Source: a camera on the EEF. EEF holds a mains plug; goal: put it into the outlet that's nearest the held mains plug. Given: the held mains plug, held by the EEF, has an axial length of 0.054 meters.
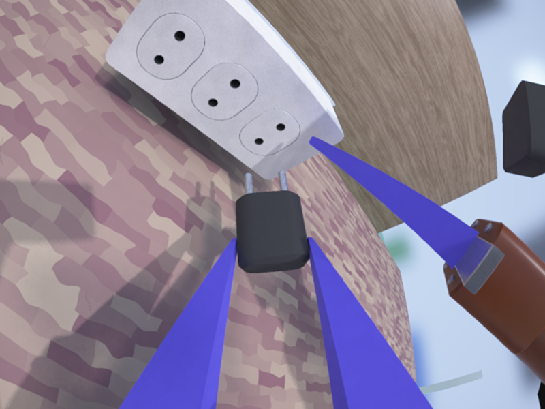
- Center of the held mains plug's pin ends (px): (264, 173)
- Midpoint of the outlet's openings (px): (269, 134)
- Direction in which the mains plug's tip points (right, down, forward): [-0.10, -0.87, 0.48]
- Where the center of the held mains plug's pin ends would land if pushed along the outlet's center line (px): (263, 131)
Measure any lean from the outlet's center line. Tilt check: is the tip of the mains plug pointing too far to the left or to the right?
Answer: left
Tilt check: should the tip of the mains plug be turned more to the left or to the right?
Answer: right
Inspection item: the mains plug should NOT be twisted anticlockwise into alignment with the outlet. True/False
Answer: False
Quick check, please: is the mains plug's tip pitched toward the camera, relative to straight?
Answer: Yes
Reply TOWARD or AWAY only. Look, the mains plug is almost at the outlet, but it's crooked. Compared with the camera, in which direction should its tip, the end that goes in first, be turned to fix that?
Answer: AWAY
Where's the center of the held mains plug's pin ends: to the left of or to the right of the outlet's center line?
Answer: Left
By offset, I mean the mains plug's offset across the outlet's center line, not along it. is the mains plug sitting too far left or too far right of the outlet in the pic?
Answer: too far left
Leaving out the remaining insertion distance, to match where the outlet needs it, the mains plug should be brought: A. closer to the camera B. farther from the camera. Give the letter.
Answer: B
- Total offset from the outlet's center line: 5.0 mm
